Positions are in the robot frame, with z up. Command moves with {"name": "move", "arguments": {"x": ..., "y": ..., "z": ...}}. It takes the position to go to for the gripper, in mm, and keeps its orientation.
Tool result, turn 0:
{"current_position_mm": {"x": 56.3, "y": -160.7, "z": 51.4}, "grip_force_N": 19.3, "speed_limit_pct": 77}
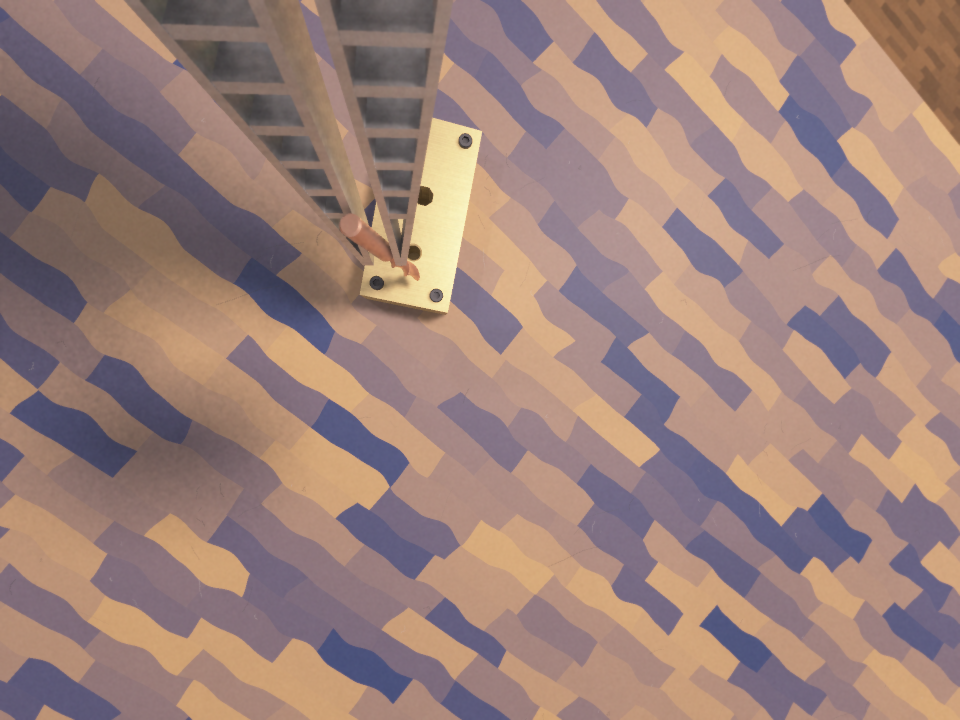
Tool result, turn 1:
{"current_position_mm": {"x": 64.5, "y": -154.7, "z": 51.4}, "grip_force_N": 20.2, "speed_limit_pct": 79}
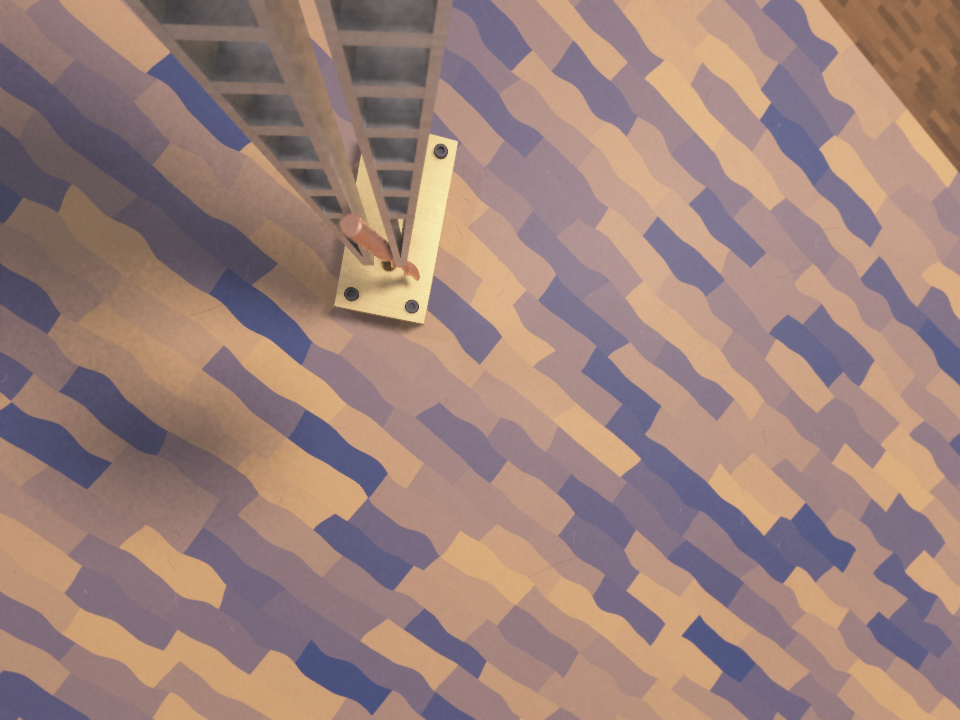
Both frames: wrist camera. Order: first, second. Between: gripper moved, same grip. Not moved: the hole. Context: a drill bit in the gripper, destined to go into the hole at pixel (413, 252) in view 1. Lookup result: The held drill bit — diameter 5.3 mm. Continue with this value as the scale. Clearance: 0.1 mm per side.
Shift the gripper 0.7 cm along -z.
{"name": "move", "arguments": {"x": 64.5, "y": -154.7, "z": 44.4}}
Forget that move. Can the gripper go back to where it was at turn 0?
{"name": "move", "arguments": {"x": 56.3, "y": -160.7, "z": 51.4}}
